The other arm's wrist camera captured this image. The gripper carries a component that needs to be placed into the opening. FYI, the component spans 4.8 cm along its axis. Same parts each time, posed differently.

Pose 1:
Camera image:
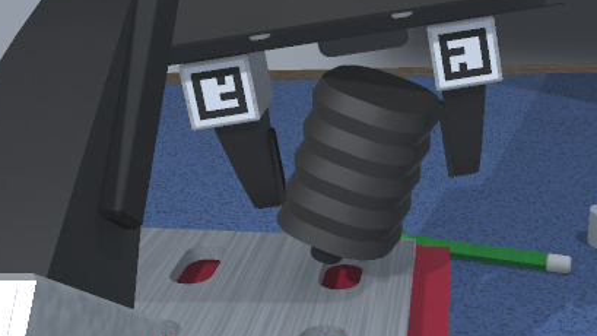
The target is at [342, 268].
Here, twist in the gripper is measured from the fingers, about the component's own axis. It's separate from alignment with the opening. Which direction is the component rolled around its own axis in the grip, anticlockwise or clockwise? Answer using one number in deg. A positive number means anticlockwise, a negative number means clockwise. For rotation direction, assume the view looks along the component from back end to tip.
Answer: -17
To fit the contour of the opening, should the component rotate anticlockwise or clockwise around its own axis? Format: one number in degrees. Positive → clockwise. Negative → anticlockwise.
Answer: -13
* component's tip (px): [334, 247]

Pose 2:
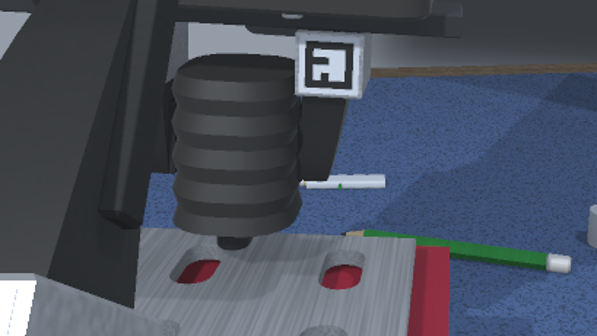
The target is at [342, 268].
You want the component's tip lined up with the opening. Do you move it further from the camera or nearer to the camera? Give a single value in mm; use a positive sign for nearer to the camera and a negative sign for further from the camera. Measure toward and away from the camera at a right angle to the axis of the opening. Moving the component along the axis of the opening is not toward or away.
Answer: +7.5
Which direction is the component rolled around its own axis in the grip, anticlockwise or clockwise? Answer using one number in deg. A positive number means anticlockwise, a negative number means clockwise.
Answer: 0
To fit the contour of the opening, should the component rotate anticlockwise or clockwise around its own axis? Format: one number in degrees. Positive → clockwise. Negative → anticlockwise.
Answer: 0
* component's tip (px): [239, 234]

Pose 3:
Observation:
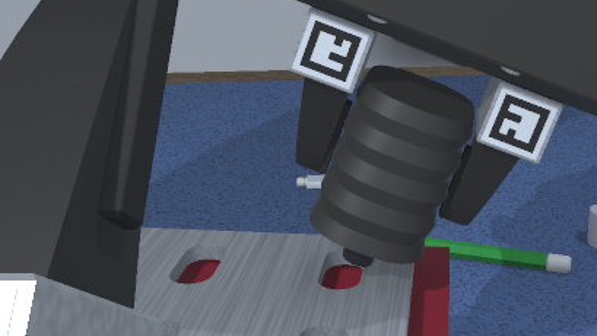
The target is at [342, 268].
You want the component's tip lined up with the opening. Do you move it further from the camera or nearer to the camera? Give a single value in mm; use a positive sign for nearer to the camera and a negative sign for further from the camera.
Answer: -1.6
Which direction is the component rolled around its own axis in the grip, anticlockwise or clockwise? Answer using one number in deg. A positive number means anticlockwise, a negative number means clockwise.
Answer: 0
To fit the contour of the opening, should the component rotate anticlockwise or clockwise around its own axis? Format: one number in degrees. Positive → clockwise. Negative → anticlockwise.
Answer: -1
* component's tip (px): [360, 248]

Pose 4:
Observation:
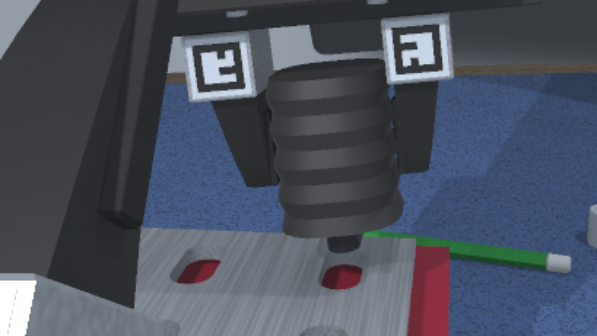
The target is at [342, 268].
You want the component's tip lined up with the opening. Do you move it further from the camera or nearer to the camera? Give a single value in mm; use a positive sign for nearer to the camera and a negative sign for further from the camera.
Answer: +0.2
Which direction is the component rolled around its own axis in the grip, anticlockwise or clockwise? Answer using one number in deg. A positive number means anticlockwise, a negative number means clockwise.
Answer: 0
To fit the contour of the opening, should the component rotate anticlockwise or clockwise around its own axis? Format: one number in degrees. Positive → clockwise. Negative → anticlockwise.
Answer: 0
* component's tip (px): [347, 239]

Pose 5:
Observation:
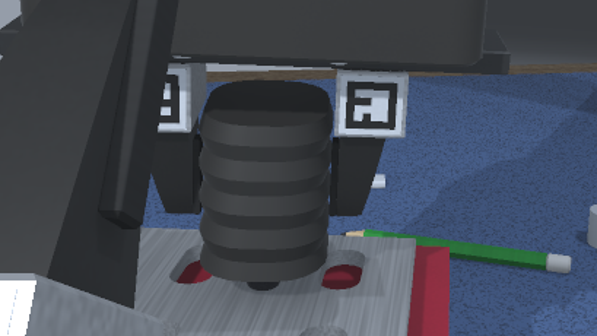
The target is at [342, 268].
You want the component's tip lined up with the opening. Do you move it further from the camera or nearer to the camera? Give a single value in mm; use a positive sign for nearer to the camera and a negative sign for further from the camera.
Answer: -4.8
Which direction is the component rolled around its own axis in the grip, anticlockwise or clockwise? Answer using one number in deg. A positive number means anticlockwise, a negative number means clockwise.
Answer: 0
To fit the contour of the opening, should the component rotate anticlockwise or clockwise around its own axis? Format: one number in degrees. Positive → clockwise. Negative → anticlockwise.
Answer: +7
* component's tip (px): [265, 269]

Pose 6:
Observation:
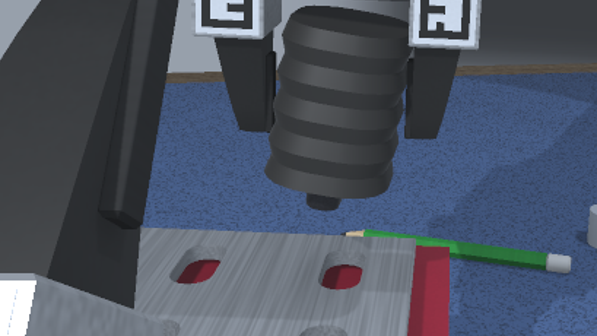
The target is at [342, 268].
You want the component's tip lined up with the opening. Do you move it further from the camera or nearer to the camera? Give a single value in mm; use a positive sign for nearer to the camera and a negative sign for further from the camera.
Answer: -4.8
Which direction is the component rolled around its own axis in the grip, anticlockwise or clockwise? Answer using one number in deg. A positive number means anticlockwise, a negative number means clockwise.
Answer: -3
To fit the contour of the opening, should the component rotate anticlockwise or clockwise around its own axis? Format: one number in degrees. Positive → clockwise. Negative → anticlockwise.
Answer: -3
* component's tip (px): [327, 195]

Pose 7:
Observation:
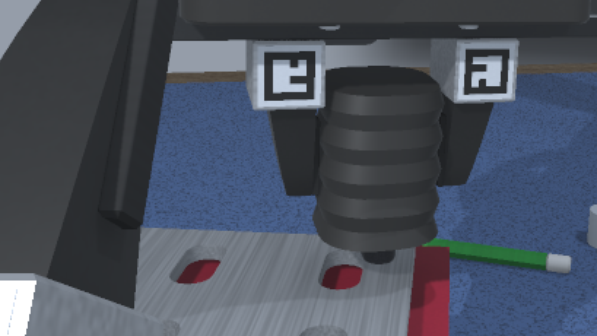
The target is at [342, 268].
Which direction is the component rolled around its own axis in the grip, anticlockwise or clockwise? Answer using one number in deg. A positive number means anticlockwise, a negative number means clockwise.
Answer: 0
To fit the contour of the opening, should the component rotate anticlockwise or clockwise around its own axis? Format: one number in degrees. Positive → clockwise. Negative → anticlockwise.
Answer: +17
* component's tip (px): [373, 247]

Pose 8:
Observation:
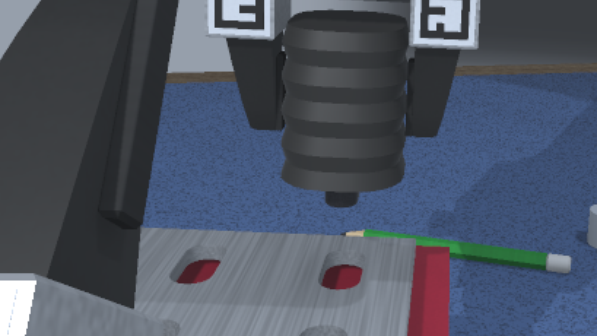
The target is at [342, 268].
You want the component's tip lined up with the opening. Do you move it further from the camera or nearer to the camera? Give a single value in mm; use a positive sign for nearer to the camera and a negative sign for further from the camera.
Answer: 0.0
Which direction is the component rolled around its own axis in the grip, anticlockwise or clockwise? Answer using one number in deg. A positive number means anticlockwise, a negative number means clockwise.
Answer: 0
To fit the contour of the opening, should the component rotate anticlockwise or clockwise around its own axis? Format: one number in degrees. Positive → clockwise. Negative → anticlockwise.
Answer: 0
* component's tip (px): [344, 193]
